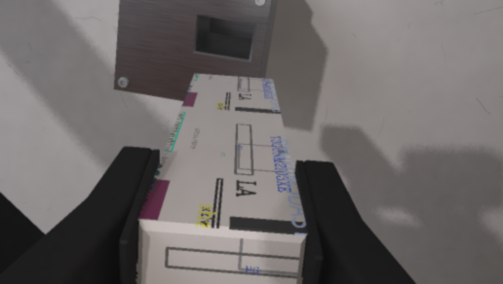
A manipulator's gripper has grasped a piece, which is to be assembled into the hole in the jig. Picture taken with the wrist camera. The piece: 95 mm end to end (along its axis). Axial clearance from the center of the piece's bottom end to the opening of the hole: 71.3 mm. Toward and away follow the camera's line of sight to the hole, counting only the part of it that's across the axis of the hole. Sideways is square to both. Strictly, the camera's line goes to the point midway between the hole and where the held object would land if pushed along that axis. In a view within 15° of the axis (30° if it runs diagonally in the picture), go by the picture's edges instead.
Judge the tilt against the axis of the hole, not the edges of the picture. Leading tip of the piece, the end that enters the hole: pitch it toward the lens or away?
Toward the lens

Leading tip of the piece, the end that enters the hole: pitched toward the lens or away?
Away

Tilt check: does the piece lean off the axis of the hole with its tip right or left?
left

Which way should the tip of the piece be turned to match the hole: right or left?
Right

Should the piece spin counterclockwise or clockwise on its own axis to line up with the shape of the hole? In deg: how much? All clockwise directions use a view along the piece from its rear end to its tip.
4° clockwise

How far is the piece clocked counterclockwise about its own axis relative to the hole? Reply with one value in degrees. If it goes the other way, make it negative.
4

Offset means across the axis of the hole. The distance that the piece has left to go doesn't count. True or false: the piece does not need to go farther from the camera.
True
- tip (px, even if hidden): (231, 100)
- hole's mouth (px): (224, 38)
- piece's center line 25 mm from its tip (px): (230, 125)
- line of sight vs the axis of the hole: 16°
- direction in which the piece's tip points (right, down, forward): [0.03, -0.22, 0.98]
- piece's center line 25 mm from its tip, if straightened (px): (223, 128)
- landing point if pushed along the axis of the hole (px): (247, 49)
